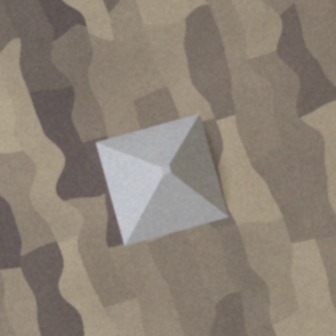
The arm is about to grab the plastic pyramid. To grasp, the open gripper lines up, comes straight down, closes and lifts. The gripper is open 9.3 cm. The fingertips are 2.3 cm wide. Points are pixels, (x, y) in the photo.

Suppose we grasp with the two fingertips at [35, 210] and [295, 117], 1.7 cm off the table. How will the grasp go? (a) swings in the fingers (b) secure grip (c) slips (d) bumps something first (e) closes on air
c
